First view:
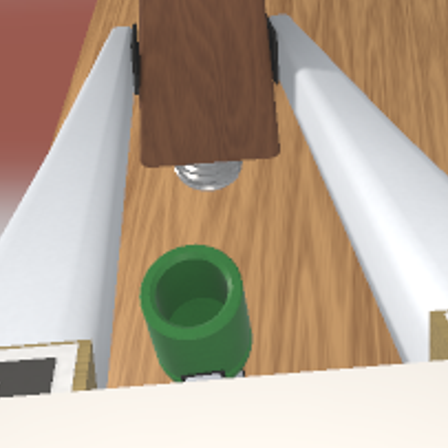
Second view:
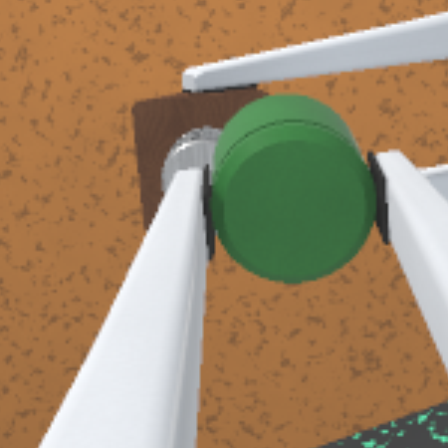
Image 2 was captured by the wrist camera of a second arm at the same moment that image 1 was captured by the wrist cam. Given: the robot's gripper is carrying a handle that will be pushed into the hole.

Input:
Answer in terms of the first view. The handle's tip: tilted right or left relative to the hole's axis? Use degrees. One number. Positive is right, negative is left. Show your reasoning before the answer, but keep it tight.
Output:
Tip at [208, 164]
30 mm back along its center line: [203, 69]
If it were straight, that would be at [189, 68]
The difference has a component of 13.8 px right
At about 4.83 px/mm, that's 13.8 / 4.83 = 2.9 mm
Its tail end leans asin(2.9 / 30) = 6° that way, so its tip points left
Answer: -6
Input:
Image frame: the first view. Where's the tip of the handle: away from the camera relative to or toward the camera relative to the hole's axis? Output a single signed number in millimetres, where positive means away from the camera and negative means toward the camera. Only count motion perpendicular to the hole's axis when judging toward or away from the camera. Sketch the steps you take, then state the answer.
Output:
The first view: tip at [208, 164], hole at [190, 288]
The second view: tip at [202, 180], hole at [286, 164]
Let g be the gap along the axis, d the offset away from the first view's camera, and s the offset to the right in the first view
s ≈ 10.2 mm
In the first view it looks 24.4 mm out along the axis: 0.55 g + 0.83 d - 0.04 s = 24.4
In the second view it looks -16.2 mm across the axis (right is positive): -0.98 d - 0.22 s = -16.2
Solving: g = 23.6 mm, d = 14.2 mm
Answer: 14.2
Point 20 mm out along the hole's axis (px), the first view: [177, 235]
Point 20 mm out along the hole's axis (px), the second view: [280, 134]
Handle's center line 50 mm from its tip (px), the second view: [214, 139]
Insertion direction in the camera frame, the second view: [0.06, 0.23, -0.97]
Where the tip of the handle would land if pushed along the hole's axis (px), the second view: [198, 220]
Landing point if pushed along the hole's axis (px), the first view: [220, 227]
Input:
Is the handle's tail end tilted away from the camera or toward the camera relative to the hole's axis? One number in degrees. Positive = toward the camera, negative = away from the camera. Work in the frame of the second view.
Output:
-6
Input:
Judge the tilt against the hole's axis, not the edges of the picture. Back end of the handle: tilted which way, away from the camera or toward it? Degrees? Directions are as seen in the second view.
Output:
Away from the camera, 6°
